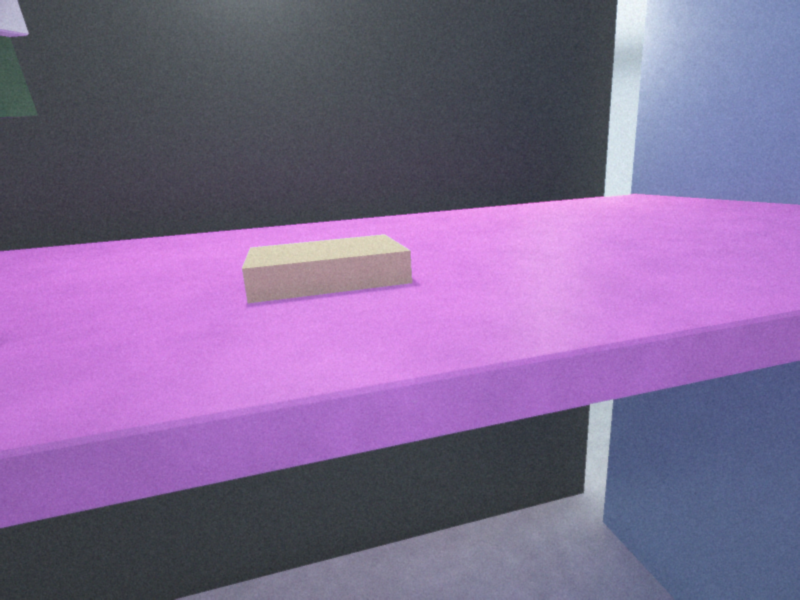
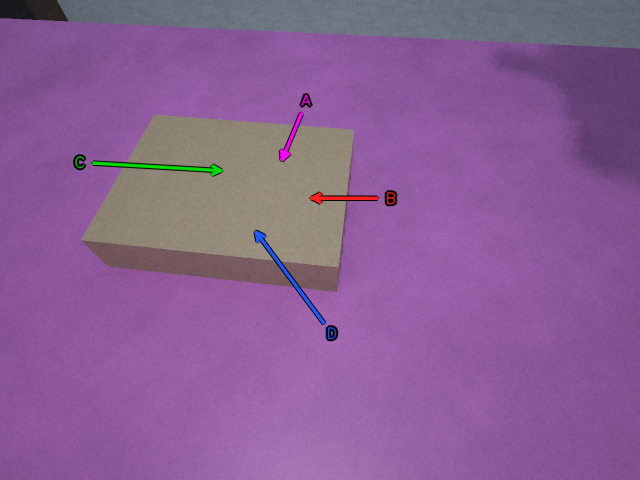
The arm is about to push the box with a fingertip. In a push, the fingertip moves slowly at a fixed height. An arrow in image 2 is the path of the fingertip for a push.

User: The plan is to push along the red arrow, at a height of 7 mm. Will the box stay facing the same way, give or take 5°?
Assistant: Yes
